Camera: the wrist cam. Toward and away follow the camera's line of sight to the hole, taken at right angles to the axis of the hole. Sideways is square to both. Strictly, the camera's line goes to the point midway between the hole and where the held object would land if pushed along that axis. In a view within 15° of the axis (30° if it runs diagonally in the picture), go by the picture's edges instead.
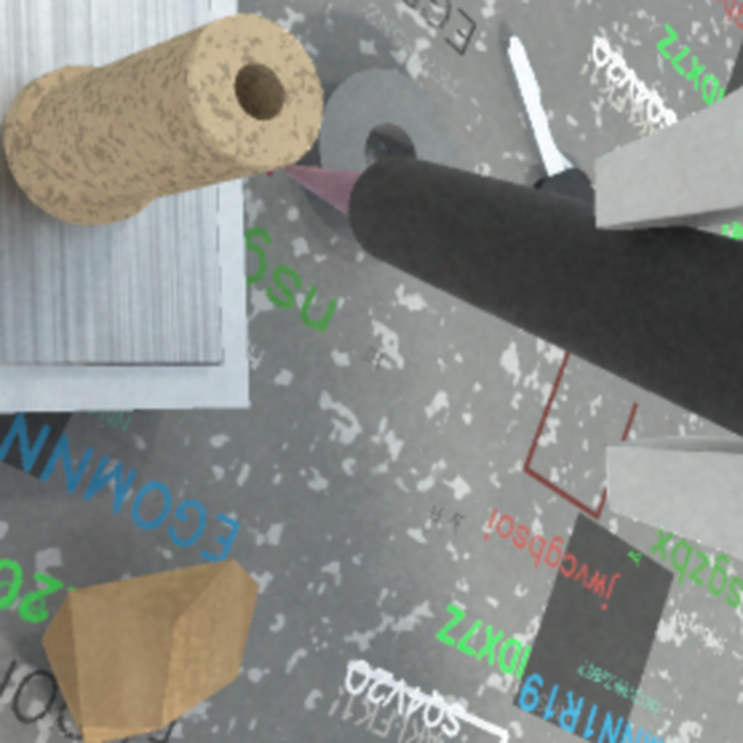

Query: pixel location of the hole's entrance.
(259, 91)

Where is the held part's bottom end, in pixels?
(290, 170)

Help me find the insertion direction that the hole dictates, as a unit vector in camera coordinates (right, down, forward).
[-0.73, -0.01, 0.68]

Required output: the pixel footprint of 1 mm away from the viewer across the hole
6.5

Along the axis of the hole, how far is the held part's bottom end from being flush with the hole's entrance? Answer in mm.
0.4 mm

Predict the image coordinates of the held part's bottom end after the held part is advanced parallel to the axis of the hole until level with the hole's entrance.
(288, 170)

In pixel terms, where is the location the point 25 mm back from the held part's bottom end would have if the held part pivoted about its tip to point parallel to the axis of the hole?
(408, 141)

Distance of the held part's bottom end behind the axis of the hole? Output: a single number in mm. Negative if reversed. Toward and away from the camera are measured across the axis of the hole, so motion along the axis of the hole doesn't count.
0.3

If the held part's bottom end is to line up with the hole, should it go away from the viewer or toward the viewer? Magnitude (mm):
0.3 mm toward

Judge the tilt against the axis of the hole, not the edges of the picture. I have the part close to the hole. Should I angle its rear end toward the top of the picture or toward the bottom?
Top

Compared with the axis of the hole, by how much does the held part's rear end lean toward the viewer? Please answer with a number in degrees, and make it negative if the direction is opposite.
23

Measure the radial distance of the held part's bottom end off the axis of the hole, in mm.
10.5
